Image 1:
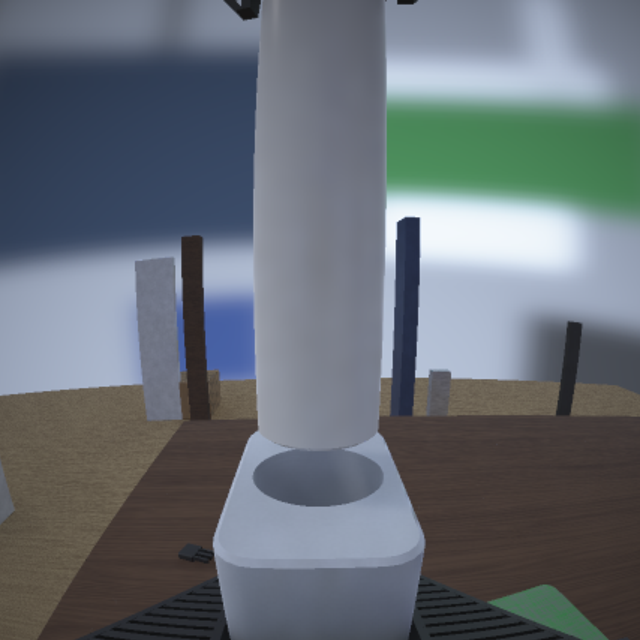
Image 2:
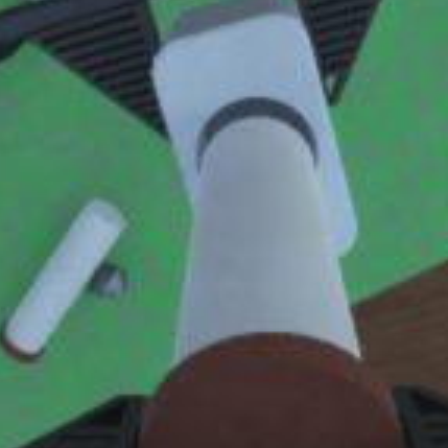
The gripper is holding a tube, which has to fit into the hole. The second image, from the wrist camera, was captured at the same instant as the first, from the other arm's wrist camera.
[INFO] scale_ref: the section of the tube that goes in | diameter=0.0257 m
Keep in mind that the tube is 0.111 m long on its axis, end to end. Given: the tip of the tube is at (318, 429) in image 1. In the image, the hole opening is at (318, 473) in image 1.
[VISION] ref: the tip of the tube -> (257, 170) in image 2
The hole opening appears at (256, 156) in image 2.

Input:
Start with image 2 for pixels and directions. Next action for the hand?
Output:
It's lined up and straight, so slide it straight in.
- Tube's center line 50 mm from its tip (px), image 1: (320, 190)
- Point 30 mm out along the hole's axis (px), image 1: (318, 338)
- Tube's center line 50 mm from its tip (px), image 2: (261, 260)
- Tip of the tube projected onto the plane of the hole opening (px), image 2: (256, 156)
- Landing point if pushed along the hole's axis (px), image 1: (318, 473)
